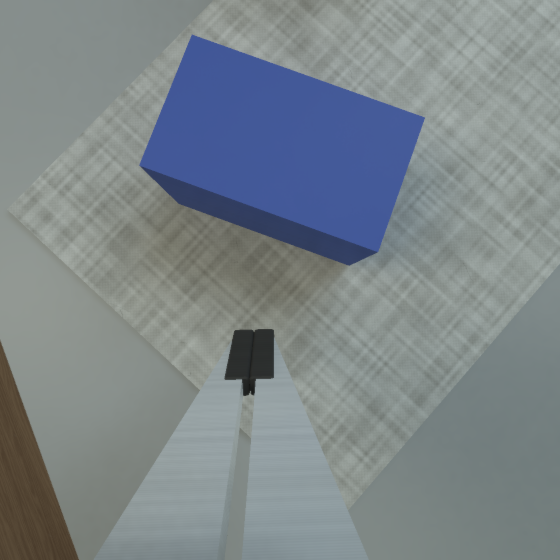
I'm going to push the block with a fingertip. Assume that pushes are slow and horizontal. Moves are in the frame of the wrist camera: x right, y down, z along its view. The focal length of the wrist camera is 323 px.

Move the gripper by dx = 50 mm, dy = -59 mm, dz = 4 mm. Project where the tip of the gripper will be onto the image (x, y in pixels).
(372, 197)

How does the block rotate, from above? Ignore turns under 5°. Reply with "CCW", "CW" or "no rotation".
CCW

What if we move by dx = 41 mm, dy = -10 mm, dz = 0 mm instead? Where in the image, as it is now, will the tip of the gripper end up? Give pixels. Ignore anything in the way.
(353, 314)

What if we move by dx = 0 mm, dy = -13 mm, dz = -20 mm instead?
(249, 309)
